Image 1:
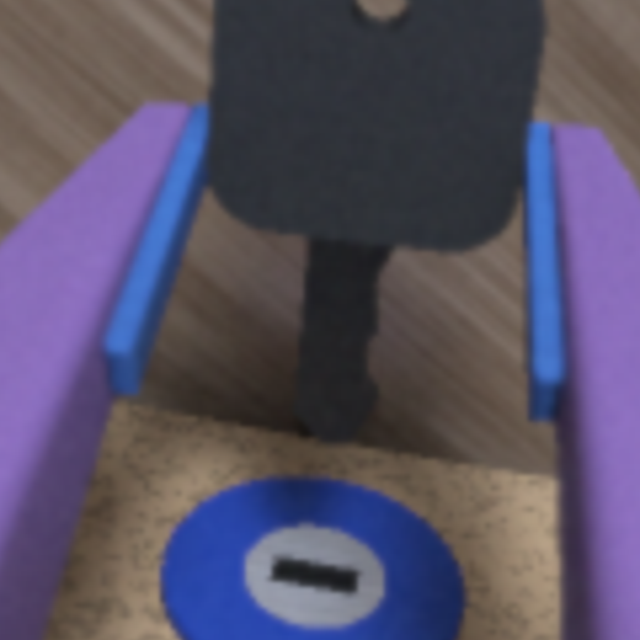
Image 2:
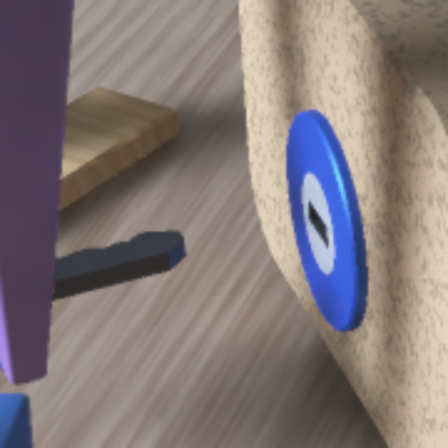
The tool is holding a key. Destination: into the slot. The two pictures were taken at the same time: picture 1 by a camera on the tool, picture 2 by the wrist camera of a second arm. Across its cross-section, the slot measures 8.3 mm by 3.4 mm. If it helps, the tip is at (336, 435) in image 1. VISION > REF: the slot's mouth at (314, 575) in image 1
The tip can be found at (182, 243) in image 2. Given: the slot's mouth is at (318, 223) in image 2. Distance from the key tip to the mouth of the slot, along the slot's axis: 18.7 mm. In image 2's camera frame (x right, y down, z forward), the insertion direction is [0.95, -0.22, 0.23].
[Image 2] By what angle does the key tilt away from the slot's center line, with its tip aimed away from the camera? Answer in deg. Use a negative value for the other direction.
1
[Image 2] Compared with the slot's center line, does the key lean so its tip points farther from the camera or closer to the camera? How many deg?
1 degree farther
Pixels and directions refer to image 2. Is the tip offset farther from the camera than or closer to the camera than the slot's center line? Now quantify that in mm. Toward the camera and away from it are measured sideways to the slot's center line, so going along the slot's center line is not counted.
1 mm closer
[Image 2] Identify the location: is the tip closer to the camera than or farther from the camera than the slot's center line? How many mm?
1 mm closer
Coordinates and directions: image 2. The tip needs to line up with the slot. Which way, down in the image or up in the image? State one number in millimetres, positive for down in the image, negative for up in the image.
1
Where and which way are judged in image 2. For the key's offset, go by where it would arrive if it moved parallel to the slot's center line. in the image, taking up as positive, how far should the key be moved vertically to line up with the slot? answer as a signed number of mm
-1 mm
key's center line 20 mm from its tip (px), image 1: (357, 235)
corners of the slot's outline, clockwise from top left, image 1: (275, 555), (359, 570), (355, 595), (269, 580)
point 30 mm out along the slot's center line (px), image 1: (355, 323)
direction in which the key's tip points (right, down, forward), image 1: [-0.10, 0.88, 0.47]
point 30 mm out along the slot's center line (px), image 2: (98, 266)
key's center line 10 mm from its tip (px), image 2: (109, 261)
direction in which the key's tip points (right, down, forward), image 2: [0.93, -0.28, 0.24]
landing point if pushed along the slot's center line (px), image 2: (318, 216)
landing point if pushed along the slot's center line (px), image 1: (313, 583)
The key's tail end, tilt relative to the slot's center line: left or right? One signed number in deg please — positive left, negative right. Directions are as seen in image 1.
3
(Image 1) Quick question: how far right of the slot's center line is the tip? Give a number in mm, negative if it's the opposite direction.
0
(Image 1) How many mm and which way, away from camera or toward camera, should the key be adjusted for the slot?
1 mm away from the camera.
